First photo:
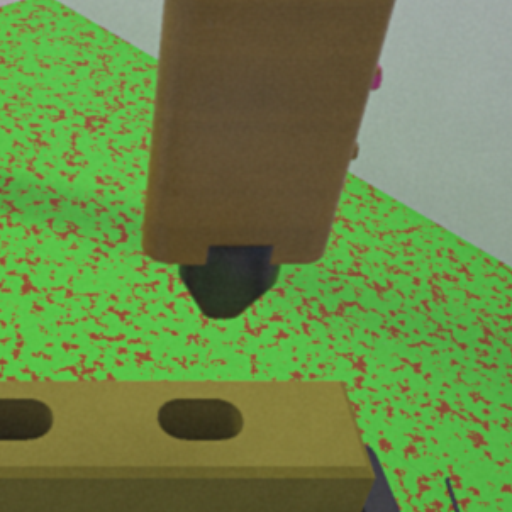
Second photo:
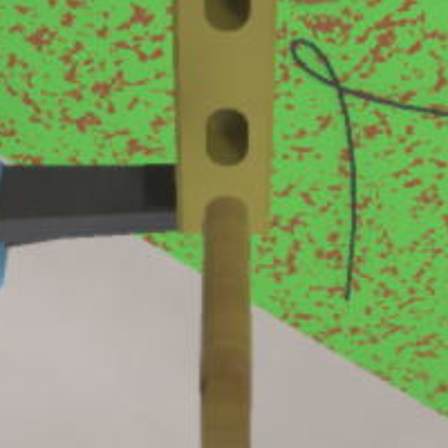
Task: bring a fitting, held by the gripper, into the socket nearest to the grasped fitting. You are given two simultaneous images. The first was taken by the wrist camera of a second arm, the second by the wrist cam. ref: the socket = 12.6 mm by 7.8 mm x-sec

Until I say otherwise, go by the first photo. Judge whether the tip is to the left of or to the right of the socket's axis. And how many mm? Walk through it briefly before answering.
Tip at [220, 310], socket at [200, 418]
Gap along the axis ≈ 22.1 mm
Pushed straight in, it lands at [200, 418]
Its miss has a component of 0.0 px to the right
Scale that way ≈ 7.01 px/mm
Offset = 0.0 / 7.01 = 0.0 mm
=> 0.0 mm
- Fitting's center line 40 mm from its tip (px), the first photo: [275, 17]
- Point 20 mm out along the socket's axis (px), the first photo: [218, 321]
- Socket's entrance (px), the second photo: [227, 137]
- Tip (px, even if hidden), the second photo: [226, 210]
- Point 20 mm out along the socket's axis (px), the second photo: [226, 203]
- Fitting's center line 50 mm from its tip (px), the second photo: [225, 435]
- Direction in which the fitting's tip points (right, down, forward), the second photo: [0.02, -0.64, 0.77]
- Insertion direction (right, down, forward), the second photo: [0.02, -0.64, 0.77]
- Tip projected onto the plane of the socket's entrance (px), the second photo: [227, 137]
